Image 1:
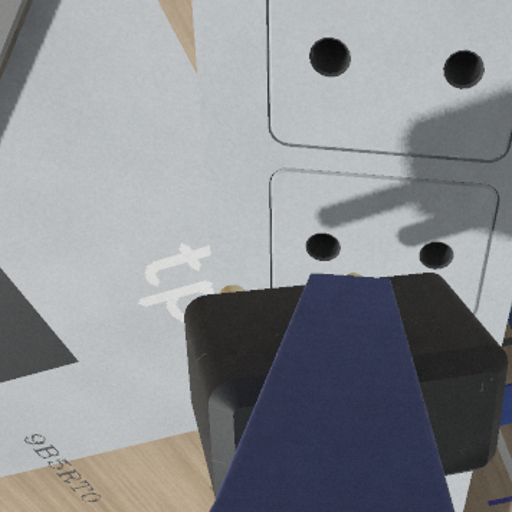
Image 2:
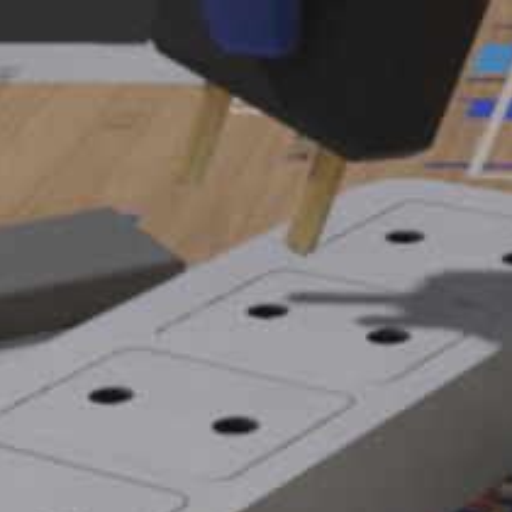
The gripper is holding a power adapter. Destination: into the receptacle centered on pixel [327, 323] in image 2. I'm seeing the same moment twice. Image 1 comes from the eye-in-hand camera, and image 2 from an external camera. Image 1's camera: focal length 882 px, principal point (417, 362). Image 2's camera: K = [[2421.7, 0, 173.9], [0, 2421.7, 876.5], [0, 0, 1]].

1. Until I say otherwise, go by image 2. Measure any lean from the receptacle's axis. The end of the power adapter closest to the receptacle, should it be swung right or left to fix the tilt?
It should be swung right.
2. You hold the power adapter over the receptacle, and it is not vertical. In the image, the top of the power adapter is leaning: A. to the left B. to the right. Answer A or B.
B
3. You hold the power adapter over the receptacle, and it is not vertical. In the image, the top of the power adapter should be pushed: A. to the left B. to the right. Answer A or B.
A
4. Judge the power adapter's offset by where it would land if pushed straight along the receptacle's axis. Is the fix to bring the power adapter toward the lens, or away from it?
Toward the lens, 8 mm.
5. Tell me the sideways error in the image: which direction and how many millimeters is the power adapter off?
Left, 11 mm
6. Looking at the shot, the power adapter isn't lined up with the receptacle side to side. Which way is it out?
Left
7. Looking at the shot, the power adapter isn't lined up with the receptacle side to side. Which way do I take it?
Right
